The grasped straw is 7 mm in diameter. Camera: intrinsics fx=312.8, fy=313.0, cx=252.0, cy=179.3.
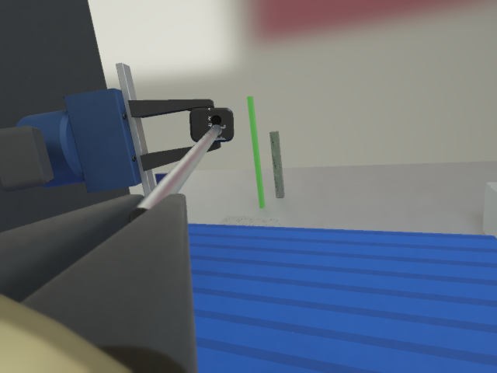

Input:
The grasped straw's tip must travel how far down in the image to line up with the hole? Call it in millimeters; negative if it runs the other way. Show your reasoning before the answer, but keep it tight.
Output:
Leading end at (216, 129), hole at (216, 120)
Gap along the axis ≈ 10.8 mm
Pushed straight in, it lands at (216, 129)
Its miss has a component of 8.9 px down in the image
Scale that way ≈ 1.32 px/mm
Offset = 8.9 / 1.32 = 6.7 mm
Final answer: -6.7

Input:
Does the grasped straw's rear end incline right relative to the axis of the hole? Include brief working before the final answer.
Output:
Leading end at (216, 129)
50 mm back along its center line: (206, 141)
If it were straight, that would be at (217, 130)
The difference has a component of 12.1 px left
At about 1.73 px/mm, that's 12.1 / 1.73 = 7.0 mm
Its rear end leans asin(7.0 / 50) = 8° that way, so its leading end points right
Final answer: No

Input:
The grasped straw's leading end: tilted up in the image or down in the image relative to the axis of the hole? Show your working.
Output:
Leading end at (216, 129)
50 mm back along its center line: (206, 141)
If it were straight, that would be at (217, 130)
The difference has a component of 11.7 px down in the image
At about 1.73 px/mm, that's 11.7 / 1.73 = 6.8 mm
Its rear end leans asin(6.8 / 50) = 8° that way, so its leading end points up in the image
Final answer: Up

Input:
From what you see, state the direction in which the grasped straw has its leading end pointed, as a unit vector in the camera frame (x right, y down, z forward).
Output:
[0.01, -0.30, 0.95]

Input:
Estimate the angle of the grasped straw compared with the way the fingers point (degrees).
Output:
0

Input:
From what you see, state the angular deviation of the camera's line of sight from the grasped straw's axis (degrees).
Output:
11
